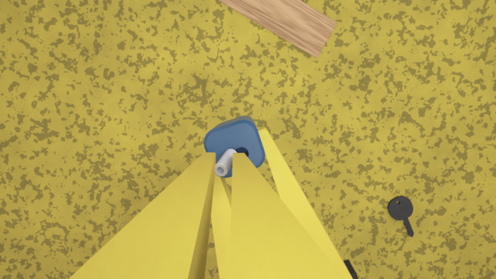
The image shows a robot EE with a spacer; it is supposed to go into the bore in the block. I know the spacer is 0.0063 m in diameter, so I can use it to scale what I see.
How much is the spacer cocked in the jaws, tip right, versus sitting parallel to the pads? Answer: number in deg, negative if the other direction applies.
18
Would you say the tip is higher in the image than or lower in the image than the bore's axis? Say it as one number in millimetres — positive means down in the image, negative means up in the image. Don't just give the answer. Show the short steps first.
Tip at [231, 154], bore at [241, 154]
Gap along the axis ≈ 2.6 mm
Pushed straight in, it lands at [231, 153]
Its miss has a component of 0.3 px up in the image
Scale that way ≈ 2.07 px/mm
Offset = 0.3 / 2.07 = 0.1 mm
Answer: -0.1
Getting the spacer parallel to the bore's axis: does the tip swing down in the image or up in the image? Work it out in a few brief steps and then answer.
Tip at [231, 154]
10 mm back along its center line: [224, 164]
If it were straight, that would be at [230, 158]
The difference has a component of 6.5 px down in the image
At about 2.24 px/mm, that's 6.5 / 2.24 = 2.9 mm
Its back end leans asin(2.9 / 10) = 17° that way, so its tip points up in the image
Answer: down
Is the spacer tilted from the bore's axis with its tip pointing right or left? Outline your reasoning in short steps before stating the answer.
Tip at [231, 154]
10 mm back along its center line: [224, 164]
If it were straight, that would be at [230, 158]
The difference has a component of 6.2 px left
At about 2.28 px/mm, that's 6.2 / 2.28 = 2.7 mm
Its back end leans asin(2.7 / 10) = 16° that way, so its tip points right
Answer: right
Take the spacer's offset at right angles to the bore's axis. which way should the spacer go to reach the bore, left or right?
right
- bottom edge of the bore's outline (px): [241, 161]
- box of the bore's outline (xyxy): [234, 147, 248, 161]
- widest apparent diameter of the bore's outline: 15 px
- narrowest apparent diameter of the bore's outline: 14 px
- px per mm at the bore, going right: 2.1
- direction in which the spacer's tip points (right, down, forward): [0.27, -0.39, 0.88]
